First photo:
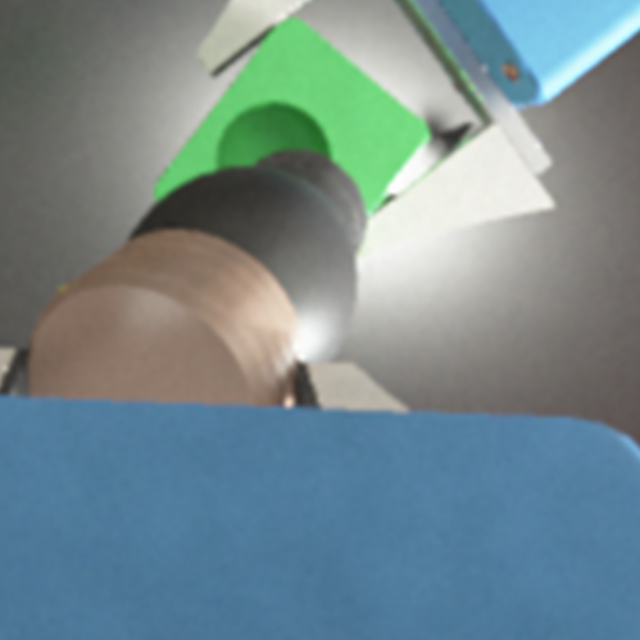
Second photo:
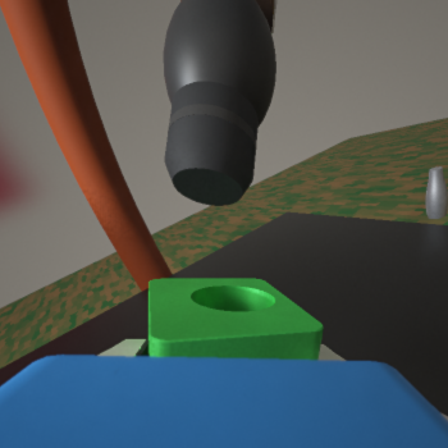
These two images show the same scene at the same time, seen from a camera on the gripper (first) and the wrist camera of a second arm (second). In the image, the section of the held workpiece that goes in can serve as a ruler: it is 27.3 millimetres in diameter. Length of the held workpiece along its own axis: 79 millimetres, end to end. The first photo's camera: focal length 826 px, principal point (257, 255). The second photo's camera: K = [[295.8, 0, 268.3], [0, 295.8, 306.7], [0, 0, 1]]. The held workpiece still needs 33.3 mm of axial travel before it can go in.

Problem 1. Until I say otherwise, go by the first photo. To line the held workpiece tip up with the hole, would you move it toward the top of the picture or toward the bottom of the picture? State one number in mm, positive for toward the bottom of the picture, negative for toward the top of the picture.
-10.3
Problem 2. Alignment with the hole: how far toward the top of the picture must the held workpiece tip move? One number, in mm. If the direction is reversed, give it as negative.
10.3
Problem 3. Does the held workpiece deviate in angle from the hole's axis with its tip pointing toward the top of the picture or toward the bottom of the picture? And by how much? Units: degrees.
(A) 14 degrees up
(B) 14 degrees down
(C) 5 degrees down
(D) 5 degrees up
A
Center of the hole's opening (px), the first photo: (274, 161)
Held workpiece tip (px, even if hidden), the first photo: (305, 209)
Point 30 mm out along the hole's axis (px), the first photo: (291, 158)
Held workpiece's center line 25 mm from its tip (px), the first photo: (270, 249)
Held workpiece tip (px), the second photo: (208, 189)
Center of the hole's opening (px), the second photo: (233, 297)
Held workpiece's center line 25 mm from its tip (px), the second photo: (216, 117)
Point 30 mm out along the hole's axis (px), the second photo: (238, 203)
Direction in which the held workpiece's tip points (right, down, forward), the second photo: [-0.07, 0.99, -0.14]
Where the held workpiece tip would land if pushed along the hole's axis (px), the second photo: (206, 291)
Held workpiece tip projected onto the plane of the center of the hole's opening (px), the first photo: (283, 204)
